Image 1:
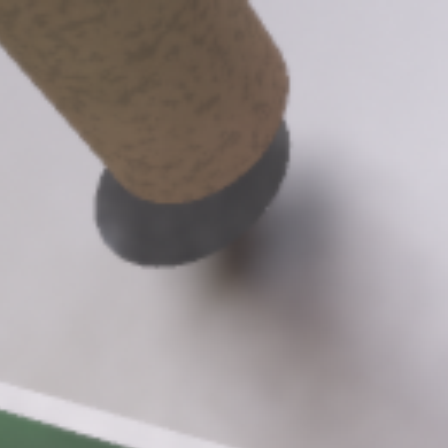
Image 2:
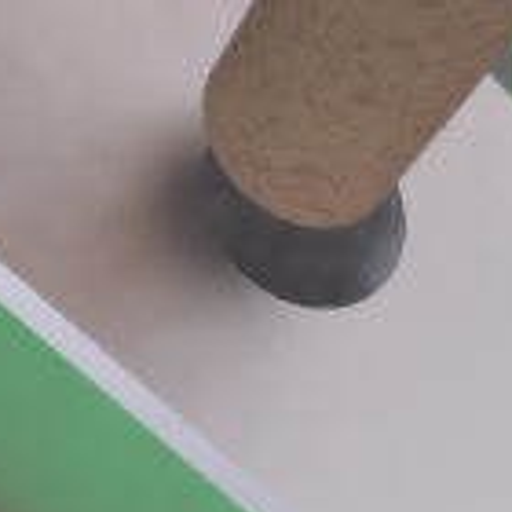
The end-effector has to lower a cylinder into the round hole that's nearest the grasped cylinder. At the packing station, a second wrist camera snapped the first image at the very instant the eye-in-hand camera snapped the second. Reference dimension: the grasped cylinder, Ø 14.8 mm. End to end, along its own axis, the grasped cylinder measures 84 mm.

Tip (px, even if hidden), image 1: [201, 122]
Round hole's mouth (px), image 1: [189, 177]
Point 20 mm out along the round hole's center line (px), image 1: [94, 26]
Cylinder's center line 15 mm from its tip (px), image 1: [127, 24]
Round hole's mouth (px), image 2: [306, 204]
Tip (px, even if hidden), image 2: [293, 143]
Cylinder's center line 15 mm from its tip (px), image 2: [368, 38]
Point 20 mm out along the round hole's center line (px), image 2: [400, 105]
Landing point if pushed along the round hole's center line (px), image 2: [263, 177]
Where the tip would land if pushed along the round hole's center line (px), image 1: [232, 173]
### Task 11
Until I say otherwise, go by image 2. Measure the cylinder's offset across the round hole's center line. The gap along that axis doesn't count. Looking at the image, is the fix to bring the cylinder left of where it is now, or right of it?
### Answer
The fix is to bring it right.
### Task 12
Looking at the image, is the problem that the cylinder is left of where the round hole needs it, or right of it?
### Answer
It's left of it.
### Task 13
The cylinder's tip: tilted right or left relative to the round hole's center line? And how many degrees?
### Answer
Left, 1°
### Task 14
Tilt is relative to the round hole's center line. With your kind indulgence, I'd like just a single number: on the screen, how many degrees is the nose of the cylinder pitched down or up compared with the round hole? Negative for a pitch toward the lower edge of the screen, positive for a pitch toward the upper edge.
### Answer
-7°
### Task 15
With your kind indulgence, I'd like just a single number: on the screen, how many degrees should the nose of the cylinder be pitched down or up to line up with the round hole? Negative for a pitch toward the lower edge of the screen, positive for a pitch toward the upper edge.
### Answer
+7°
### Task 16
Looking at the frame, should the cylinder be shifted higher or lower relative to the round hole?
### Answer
Lower
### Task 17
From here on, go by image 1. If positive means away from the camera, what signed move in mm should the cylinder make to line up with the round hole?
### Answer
+2.4 mm
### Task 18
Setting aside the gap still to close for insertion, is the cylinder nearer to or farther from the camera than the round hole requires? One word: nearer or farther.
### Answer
nearer
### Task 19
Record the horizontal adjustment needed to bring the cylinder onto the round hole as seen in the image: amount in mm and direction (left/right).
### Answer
2.9 mm left
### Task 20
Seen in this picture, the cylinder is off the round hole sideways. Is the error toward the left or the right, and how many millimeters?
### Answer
Toward the right, 2.9 mm
